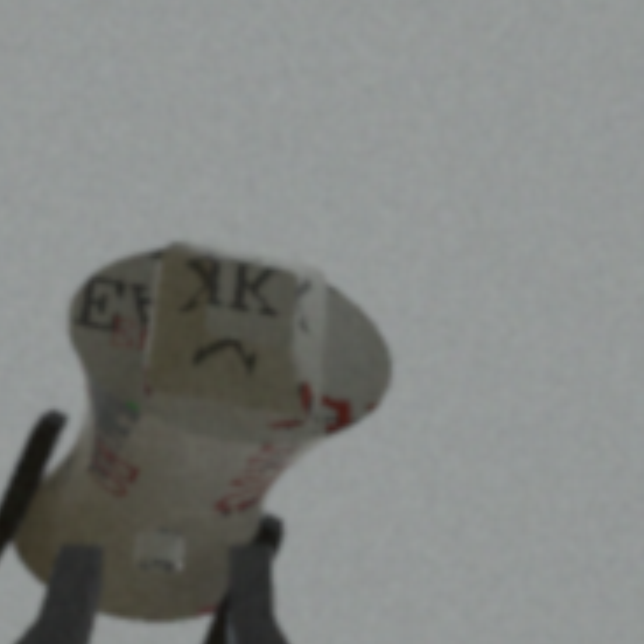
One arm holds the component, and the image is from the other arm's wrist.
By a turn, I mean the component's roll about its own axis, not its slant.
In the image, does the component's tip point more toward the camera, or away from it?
Toward
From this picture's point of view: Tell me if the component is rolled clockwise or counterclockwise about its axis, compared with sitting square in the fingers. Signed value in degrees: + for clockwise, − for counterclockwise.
-17.8
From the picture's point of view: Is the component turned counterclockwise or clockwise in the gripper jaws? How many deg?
17.8° counterclockwise
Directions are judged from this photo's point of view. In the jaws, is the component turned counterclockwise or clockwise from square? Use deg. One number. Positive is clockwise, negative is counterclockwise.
-17.8
